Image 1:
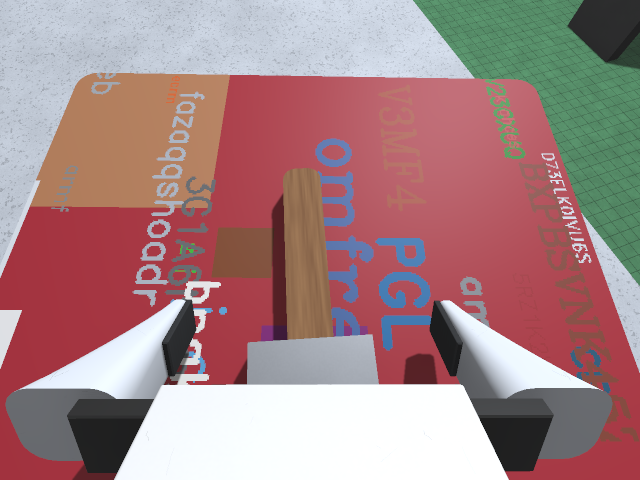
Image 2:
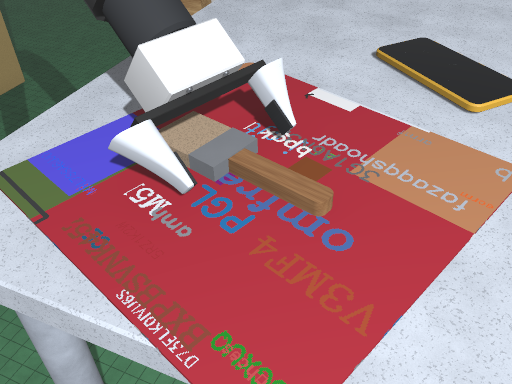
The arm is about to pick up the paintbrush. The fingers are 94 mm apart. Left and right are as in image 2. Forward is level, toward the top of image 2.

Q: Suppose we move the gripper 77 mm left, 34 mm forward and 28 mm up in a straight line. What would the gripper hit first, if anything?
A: Nothing
